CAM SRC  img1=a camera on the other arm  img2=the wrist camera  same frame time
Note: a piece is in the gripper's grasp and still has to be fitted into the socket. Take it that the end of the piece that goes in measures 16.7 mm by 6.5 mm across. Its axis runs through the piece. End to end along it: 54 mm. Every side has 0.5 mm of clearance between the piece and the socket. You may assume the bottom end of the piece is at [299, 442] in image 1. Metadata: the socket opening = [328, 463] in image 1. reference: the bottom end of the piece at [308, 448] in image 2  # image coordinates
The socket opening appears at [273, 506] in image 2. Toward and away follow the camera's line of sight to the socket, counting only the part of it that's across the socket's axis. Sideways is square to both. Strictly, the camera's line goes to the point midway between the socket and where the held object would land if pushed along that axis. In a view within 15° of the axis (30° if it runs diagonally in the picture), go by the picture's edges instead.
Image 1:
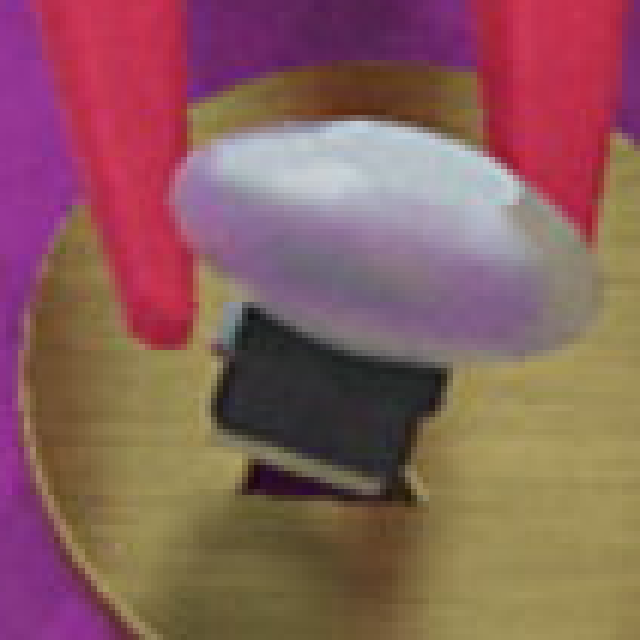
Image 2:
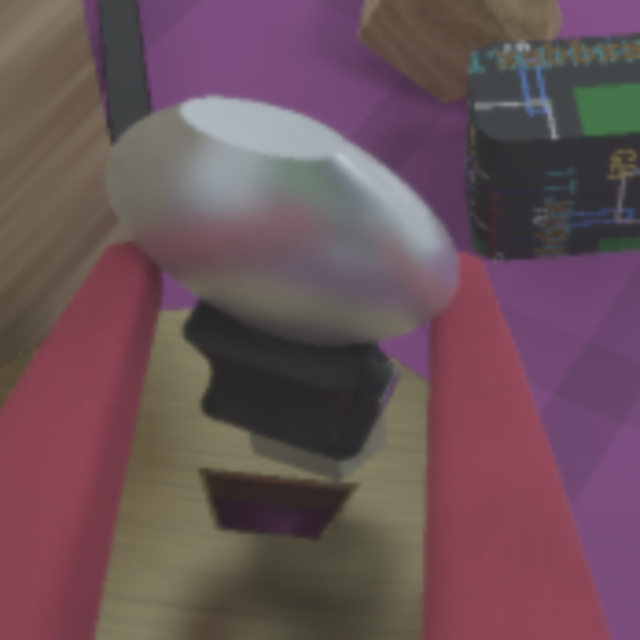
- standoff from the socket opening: 10 mm
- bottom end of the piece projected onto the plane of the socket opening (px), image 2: [314, 488]
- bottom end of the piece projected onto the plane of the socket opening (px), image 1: [284, 489]
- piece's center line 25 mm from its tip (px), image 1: [349, 327]
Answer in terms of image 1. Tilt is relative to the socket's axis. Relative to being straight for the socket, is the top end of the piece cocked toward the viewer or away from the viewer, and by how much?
Toward the viewer, 2°
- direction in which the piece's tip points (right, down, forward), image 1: [-0.03, 0.39, 0.92]
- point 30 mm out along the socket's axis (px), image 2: [250, 378]
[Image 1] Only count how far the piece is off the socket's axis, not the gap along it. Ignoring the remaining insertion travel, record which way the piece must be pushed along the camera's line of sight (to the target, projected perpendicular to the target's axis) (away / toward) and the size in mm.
Away, 4 mm
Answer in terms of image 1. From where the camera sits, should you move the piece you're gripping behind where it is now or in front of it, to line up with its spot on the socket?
Behind
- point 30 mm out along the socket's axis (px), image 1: [380, 317]
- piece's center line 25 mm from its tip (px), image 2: [289, 322]
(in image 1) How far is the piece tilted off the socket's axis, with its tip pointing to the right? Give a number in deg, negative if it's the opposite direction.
-2
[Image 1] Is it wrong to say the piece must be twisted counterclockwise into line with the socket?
No
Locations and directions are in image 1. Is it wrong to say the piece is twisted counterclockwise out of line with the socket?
Yes
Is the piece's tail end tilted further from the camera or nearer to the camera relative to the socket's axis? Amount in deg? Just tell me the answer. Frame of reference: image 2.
3° further
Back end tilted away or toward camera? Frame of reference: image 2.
away
